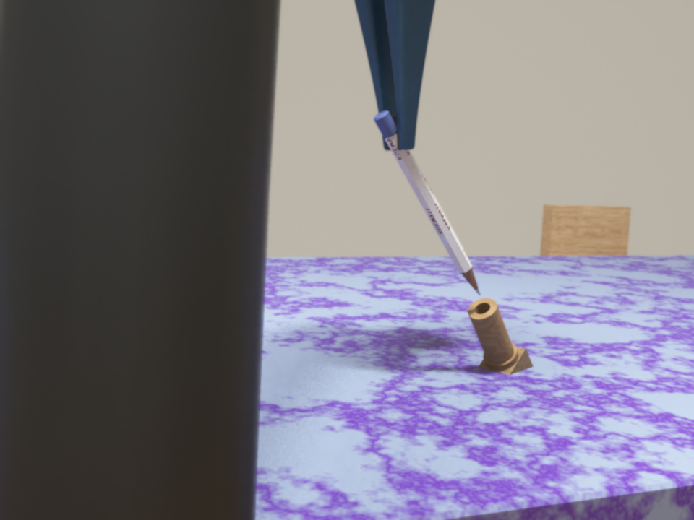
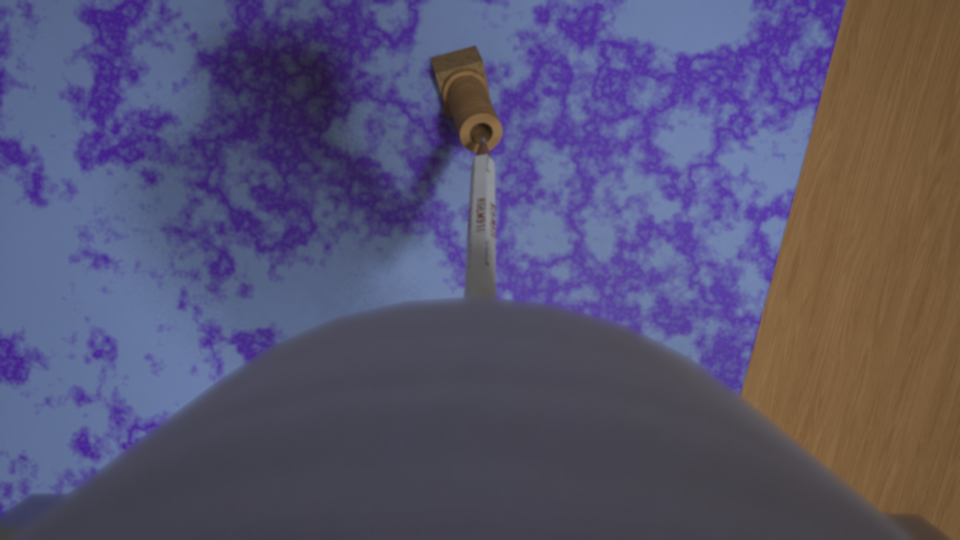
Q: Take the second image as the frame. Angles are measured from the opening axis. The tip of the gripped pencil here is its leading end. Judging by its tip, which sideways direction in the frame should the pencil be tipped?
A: Left
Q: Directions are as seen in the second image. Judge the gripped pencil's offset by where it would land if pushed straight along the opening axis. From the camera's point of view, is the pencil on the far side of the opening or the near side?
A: The near side
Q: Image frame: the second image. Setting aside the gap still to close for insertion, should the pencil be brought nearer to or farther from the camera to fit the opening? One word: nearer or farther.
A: farther
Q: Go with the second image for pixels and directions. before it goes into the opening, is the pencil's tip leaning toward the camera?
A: no
